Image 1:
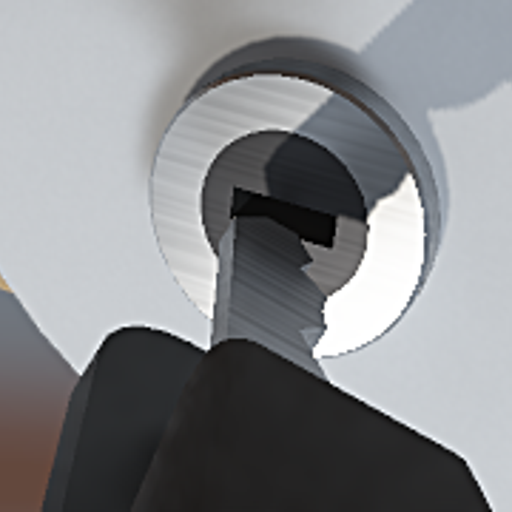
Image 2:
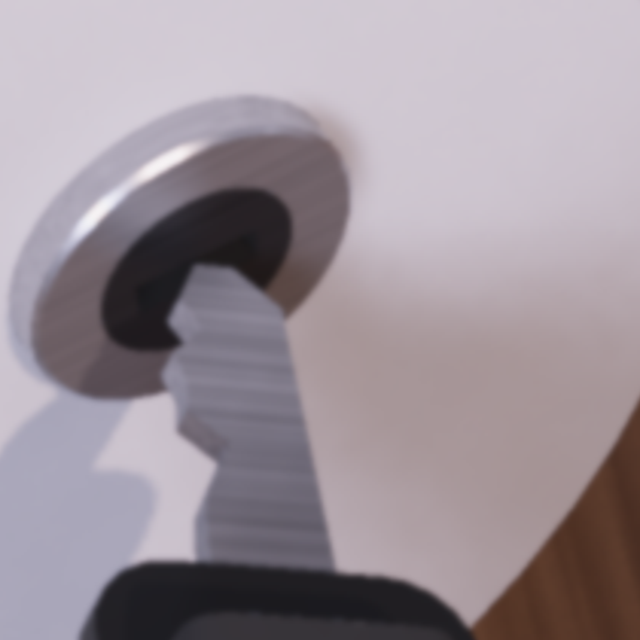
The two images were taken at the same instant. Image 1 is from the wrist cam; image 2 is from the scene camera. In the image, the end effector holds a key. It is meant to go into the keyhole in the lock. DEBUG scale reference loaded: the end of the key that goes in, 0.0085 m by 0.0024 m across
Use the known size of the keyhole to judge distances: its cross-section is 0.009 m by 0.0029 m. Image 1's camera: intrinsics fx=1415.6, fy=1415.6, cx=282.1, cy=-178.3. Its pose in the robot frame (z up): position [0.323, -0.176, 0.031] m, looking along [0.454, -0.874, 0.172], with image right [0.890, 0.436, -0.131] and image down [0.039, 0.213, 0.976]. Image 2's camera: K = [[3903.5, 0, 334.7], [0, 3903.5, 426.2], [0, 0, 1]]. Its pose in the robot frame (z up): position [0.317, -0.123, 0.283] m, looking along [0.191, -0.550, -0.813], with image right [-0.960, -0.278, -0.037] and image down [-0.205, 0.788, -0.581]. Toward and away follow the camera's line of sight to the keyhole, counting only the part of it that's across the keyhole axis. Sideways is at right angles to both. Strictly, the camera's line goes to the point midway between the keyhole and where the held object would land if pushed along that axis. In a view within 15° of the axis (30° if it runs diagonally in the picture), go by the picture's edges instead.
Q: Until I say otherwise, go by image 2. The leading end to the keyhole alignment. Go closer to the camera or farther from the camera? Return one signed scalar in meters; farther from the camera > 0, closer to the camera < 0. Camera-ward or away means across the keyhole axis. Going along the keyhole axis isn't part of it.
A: 0.001
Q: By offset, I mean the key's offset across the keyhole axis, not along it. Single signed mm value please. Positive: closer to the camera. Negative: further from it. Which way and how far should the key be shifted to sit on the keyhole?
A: -1
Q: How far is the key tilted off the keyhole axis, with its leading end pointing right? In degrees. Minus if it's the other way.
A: 20
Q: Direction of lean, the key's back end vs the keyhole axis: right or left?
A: left
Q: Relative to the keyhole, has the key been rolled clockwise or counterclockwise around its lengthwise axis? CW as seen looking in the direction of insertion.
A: clockwise
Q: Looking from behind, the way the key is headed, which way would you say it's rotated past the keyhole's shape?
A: Clockwise.
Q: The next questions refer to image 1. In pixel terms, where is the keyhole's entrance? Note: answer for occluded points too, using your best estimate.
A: (283, 217)
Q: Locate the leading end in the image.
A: (275, 237)
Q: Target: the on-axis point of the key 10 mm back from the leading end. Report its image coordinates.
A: (274, 301)
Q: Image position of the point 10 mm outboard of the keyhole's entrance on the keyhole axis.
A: (235, 268)
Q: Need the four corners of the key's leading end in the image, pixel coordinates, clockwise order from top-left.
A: (268, 218), (296, 233), (281, 257), (253, 242)
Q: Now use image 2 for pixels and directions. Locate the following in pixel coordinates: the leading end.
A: (207, 278)
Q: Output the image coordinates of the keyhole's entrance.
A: (197, 270)
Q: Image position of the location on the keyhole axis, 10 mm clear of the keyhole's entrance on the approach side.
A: (273, 374)
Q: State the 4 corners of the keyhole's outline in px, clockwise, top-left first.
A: (135, 286), (255, 228), (257, 255), (138, 313)
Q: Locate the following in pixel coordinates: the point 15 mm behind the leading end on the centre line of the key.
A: (244, 463)
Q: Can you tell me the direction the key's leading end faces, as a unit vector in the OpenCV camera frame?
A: [-0.17, -0.80, 0.58]
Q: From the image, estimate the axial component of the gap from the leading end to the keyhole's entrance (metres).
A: 0.002
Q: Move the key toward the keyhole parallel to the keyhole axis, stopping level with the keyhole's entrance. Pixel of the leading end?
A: (194, 261)
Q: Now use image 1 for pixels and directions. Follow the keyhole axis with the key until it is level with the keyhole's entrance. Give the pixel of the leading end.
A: (282, 229)
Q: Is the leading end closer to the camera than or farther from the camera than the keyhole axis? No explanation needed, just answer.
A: farther
